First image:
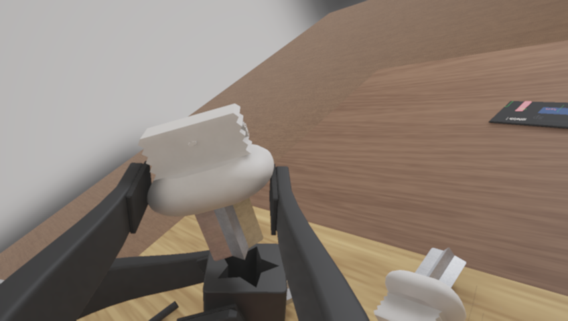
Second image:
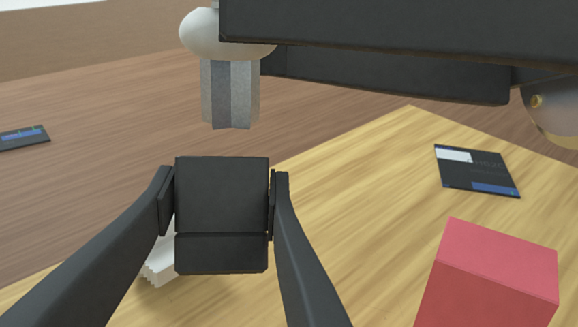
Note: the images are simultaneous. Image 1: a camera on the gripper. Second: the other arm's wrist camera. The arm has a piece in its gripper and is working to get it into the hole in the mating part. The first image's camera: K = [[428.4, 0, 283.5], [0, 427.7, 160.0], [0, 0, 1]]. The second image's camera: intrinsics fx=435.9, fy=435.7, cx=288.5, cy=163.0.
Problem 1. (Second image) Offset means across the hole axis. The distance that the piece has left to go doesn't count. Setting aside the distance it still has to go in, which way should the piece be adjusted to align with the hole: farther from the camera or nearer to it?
Farther
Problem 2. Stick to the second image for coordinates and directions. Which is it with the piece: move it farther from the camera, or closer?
Move it farther from the camera, 3.4 mm.
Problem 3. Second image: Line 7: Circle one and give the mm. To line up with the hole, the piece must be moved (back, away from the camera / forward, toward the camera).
Back, away from the camera, 3.4 mm
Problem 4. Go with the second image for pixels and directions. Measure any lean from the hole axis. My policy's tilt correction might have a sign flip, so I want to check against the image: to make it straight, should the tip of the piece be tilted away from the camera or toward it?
The tip should be tilted toward the camera.
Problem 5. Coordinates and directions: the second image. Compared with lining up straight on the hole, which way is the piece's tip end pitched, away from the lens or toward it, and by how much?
Away from the lens, 18°
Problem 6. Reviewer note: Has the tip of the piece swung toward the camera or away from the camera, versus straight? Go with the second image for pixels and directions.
The tip has swung 18° away from the camera.
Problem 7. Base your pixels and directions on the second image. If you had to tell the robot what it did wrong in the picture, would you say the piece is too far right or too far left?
I'd say it's too far right.
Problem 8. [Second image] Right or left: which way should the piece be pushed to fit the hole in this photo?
It should be pushed to the left.
